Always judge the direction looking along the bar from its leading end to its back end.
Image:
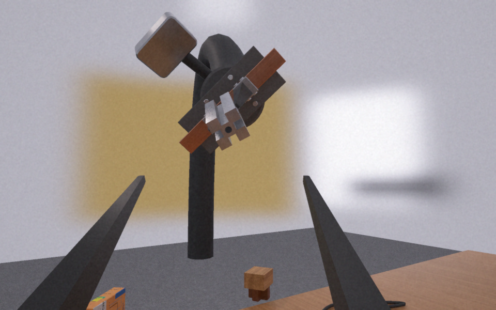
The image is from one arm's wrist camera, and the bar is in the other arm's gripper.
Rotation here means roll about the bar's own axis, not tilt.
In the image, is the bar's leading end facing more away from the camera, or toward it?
Toward
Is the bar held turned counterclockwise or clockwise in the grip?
Clockwise
